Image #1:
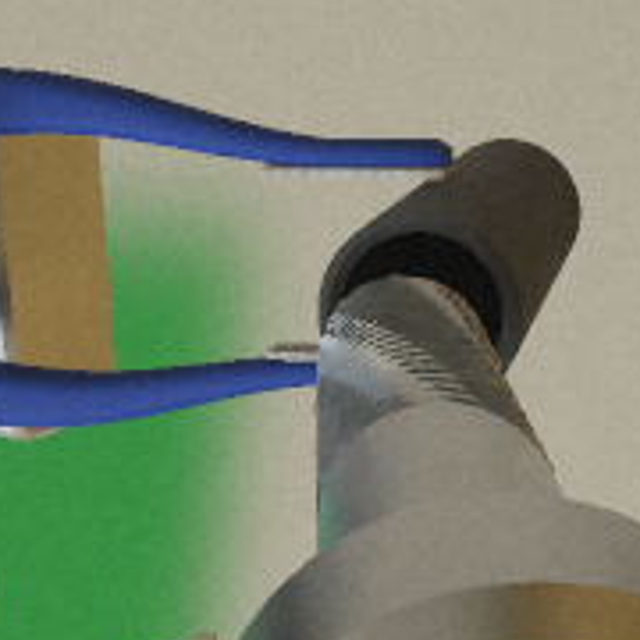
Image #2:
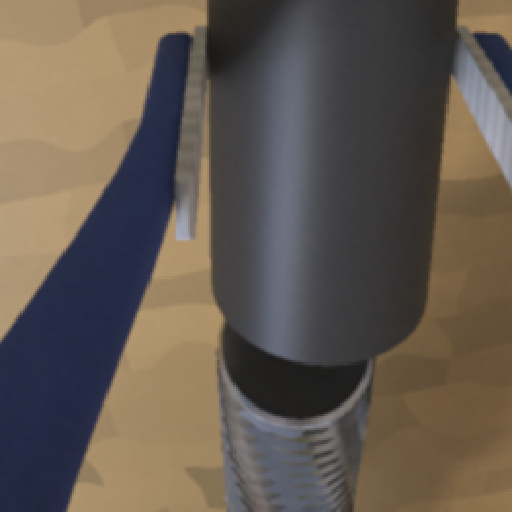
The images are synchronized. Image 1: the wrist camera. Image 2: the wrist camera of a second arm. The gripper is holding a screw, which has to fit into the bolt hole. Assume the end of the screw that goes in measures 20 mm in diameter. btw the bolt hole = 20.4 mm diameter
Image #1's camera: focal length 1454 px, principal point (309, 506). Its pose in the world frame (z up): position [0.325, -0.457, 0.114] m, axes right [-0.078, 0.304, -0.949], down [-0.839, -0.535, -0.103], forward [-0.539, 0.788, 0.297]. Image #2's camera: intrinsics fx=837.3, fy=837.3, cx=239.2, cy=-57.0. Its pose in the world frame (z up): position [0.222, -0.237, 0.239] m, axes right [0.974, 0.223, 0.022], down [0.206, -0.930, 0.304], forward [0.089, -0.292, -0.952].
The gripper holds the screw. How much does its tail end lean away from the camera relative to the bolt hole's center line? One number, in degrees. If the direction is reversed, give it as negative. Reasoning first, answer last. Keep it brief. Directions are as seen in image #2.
Leading end at (295, 342)
30 mm back along its center line: (291, 454)
If it were straight, that would be at (289, 510)
The difference has a component of 51.3 px away from the camera
At about 6.82 px/mm, that's 51.3 / 6.82 = 7.5 mm
Its tail end leans asin(7.5 / 30) = 14° that way, so its leading end points toward the camera
=> 14
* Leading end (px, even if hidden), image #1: (401, 357)
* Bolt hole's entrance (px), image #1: (418, 316)
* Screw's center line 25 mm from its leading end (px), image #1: (414, 413)
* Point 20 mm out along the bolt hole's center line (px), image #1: (384, 356)
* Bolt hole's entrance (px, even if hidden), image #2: (318, 276)
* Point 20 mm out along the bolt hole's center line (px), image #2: (312, 400)
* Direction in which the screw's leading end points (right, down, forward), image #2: [-0.02, -0.81, -0.58]
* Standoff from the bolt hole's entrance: 10.3 mm
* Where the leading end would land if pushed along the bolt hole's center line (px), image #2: (297, 276)
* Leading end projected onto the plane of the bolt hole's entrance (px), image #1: (418, 336)
